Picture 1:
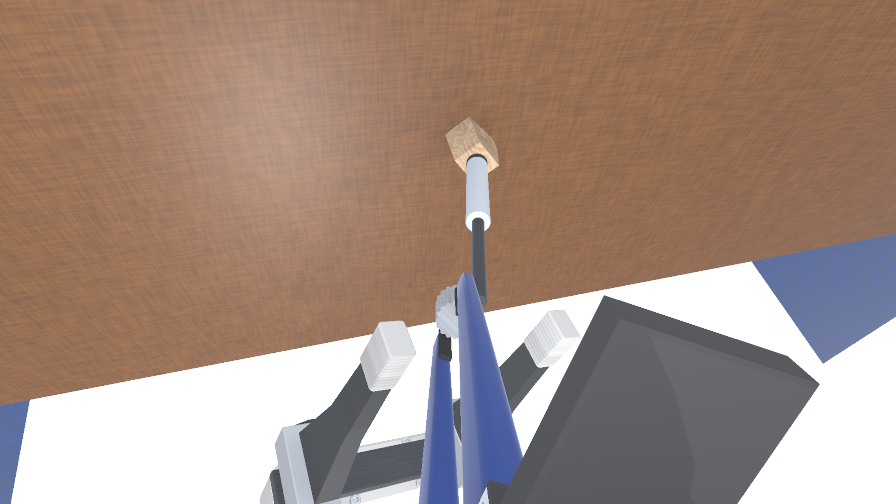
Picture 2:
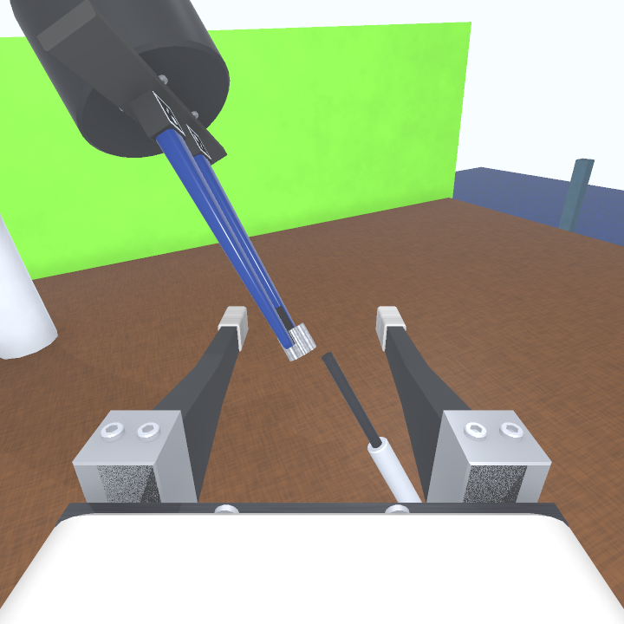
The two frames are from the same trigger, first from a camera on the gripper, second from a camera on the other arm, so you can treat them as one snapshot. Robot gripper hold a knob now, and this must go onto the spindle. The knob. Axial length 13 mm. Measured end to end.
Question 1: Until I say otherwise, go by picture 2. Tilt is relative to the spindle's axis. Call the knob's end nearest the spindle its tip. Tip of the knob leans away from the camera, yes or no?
No
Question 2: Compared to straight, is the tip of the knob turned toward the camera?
Yes
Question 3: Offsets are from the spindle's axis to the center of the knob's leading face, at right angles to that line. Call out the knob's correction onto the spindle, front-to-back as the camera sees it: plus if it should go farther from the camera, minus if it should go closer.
-2 mm
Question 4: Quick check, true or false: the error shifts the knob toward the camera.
False
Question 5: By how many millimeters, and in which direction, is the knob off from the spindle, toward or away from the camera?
2 mm away from the camera
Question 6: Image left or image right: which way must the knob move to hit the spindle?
Image right
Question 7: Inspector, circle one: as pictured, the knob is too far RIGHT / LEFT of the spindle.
Left
